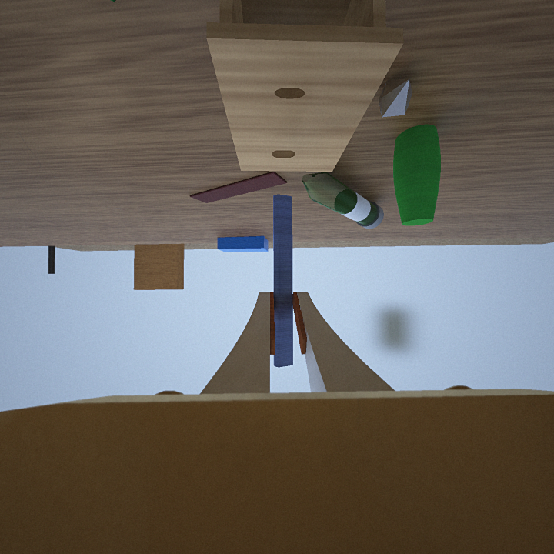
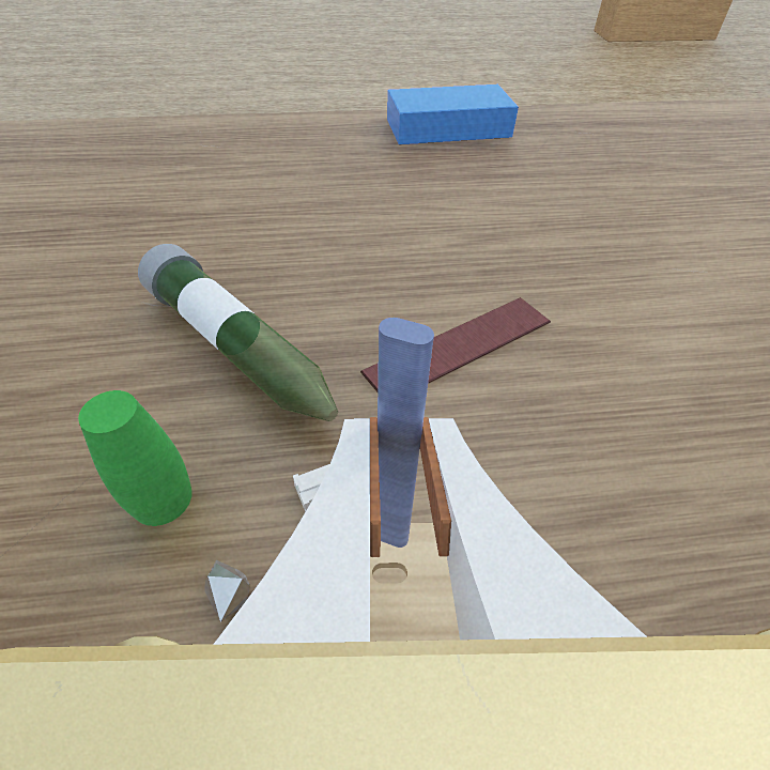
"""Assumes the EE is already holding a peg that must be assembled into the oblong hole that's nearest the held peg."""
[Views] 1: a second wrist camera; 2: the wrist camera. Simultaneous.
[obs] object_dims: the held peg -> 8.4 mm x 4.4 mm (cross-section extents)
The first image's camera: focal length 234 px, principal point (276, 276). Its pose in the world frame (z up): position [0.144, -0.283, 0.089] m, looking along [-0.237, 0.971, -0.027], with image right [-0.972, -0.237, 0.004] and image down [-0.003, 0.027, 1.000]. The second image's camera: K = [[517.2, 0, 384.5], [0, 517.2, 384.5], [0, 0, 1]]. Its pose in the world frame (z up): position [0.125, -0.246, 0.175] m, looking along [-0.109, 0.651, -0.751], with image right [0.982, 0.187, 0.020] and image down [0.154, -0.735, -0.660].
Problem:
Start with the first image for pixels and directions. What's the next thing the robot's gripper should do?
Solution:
Roll the peg 22 degrees counterclockwise, as seen from its rear end. Move the peg 2.6 mm to the near side. Then guide it straight in.
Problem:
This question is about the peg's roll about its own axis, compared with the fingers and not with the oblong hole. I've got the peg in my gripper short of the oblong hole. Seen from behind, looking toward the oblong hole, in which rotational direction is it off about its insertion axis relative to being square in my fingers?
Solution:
Clockwise
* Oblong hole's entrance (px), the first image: (283, 154)
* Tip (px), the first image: (282, 197)
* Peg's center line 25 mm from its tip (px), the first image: (283, 256)
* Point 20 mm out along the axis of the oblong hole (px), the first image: (283, 202)
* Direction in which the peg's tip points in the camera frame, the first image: [0.00, -1.00, 0.03]
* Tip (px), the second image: (392, 536)
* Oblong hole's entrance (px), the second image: (389, 572)
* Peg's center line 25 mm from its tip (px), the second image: (395, 484)
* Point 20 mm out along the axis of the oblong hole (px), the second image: (391, 540)
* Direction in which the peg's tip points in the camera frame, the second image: [-0.02, 0.66, 0.75]
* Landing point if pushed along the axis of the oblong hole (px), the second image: (390, 563)
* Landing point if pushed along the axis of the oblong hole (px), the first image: (282, 157)
